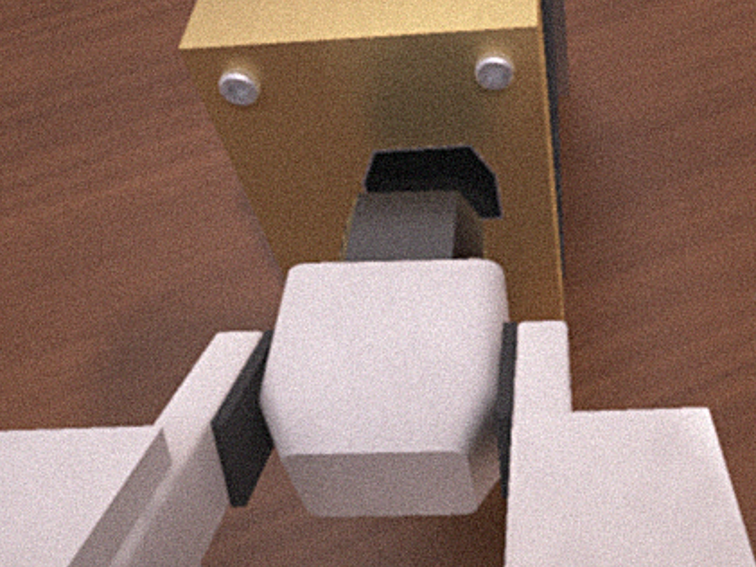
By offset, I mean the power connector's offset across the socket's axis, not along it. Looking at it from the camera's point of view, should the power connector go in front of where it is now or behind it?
behind
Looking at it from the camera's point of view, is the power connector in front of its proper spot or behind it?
front
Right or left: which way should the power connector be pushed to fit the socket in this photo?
It should be pushed to the right.
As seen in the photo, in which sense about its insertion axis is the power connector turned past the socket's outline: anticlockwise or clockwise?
clockwise
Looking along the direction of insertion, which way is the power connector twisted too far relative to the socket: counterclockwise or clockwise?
clockwise
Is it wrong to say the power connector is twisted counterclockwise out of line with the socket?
Yes
